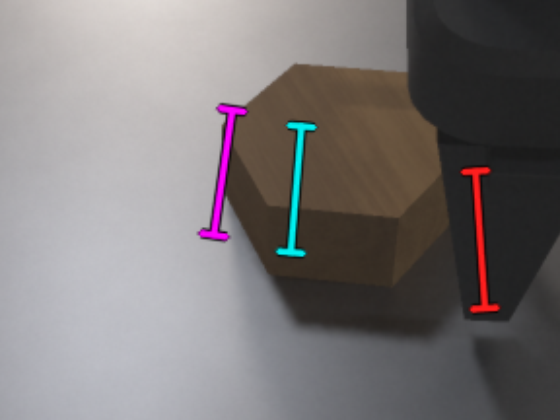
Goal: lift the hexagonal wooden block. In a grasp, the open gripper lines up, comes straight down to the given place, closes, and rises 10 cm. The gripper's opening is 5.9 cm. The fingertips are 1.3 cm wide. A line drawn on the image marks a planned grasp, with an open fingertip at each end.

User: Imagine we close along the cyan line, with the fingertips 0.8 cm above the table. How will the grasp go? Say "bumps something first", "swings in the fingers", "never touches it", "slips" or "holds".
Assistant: bumps something first
